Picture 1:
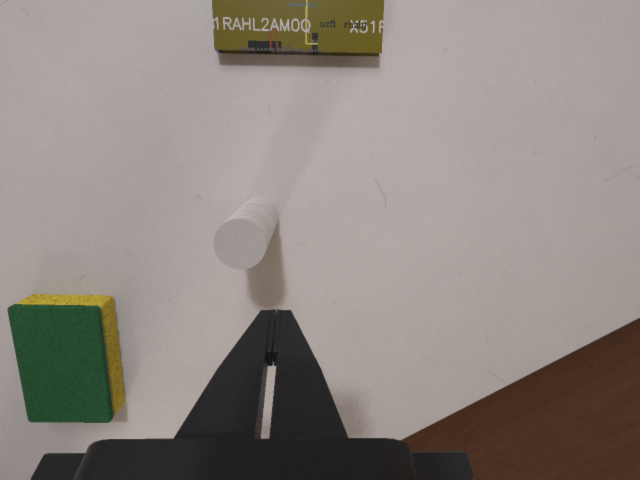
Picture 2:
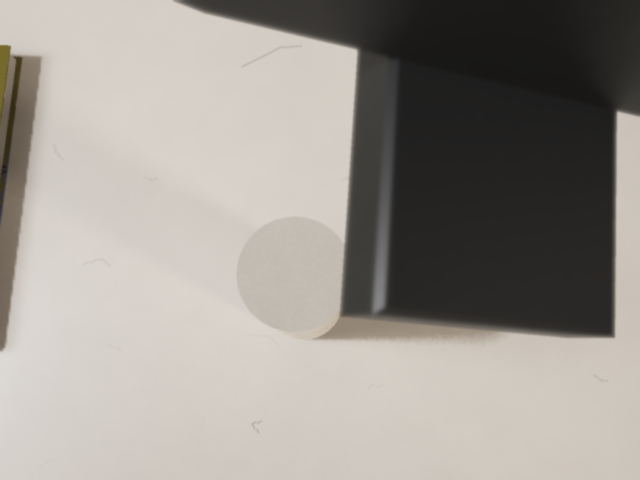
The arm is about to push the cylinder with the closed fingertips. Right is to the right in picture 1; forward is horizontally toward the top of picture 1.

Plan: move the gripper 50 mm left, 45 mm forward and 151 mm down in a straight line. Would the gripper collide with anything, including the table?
Yes.
